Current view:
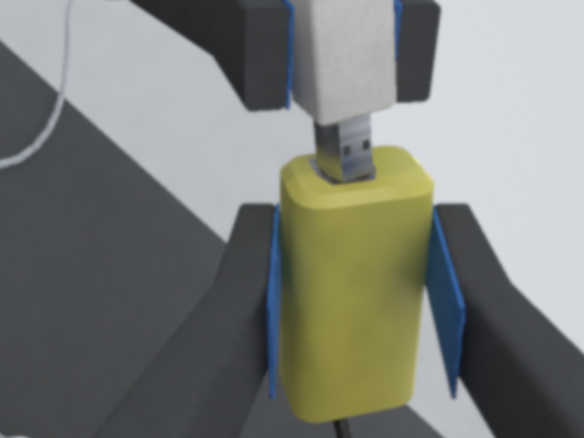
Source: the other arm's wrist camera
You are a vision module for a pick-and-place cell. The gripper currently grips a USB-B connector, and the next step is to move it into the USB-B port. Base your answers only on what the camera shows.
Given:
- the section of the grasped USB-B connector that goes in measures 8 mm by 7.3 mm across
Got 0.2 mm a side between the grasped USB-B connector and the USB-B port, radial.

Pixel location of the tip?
[347, 168]

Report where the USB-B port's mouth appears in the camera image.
[345, 168]

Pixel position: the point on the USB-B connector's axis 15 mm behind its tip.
[342, 86]

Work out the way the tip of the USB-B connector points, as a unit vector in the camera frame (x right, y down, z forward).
[0.08, 0.88, 0.47]

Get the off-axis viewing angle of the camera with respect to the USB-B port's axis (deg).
61

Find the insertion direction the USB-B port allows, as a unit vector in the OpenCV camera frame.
[-0.01, 0.89, 0.45]

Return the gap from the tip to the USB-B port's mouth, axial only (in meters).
0.0007

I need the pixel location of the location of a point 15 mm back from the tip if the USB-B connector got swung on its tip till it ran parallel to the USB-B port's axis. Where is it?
[351, 85]

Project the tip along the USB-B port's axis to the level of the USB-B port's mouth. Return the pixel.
[347, 172]

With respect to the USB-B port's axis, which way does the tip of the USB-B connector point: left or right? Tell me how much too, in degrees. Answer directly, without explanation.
5° right

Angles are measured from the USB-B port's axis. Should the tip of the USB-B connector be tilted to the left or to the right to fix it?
The tip should be tilted to the left.

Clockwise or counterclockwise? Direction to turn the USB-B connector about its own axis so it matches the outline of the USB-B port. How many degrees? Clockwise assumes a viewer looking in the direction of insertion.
10° clockwise

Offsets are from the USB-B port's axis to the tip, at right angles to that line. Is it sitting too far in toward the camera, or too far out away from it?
Too far in toward the camera

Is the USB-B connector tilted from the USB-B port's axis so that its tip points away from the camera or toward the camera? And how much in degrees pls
2° away

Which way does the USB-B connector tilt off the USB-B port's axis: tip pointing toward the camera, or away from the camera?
away
